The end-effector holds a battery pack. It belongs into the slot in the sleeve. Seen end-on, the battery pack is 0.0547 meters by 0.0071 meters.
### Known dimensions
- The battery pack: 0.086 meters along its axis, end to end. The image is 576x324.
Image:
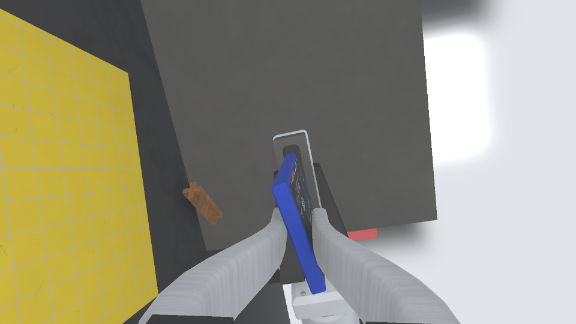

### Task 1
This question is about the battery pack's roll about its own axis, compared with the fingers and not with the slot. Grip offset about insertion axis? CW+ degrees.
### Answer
-20.1°
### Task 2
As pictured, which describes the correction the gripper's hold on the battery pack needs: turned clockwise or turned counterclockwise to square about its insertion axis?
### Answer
It needs to be turned clockwise.
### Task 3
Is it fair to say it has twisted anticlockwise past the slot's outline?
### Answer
Yes
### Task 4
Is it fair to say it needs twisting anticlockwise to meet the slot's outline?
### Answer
No
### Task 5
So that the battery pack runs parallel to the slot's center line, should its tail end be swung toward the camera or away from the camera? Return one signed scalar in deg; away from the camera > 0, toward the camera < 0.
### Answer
-0.2
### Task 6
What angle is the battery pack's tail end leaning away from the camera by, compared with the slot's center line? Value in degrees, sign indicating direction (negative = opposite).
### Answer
0.2
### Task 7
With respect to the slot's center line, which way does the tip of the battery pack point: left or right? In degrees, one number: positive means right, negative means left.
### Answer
0.7
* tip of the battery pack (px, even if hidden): (302, 187)
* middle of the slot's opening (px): (298, 184)
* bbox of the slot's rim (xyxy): [283, 145, 312, 221]
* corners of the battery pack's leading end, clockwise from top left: (286, 155), (293, 152), (317, 217), (310, 220)
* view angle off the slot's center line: 15.6°
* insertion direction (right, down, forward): [0.05, -0.19, 0.98]
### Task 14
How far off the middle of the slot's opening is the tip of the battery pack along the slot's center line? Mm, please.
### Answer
Can't tell exactly from this far: probably 0 to 4 mm. A closer look would settle it.
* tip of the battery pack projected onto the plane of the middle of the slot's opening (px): (302, 186)
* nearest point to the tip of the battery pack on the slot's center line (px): (298, 184)
